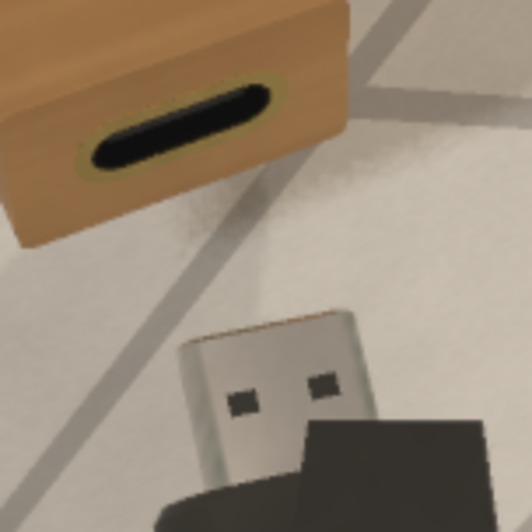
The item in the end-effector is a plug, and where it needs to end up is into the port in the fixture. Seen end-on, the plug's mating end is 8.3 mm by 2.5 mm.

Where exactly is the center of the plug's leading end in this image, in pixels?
(264, 328)
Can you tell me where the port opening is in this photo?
(182, 126)
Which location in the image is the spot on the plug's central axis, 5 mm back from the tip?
(289, 436)
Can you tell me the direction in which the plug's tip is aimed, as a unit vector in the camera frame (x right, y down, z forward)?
[-0.23, -0.93, 0.27]
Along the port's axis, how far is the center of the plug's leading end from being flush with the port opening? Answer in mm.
9 mm
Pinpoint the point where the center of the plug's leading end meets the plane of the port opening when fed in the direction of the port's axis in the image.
(188, 175)
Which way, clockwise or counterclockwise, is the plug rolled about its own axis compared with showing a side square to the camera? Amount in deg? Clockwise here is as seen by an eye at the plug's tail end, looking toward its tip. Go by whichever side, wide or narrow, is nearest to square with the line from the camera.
clockwise, 8°
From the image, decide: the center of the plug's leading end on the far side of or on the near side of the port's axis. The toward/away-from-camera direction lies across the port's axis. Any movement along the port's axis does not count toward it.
far side
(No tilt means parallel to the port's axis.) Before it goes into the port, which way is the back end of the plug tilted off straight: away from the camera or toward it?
The back end is tilted 16° away from the camera.
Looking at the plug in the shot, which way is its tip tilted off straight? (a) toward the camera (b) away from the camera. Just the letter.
a
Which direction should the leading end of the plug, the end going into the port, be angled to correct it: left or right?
left
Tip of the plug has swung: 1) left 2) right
2
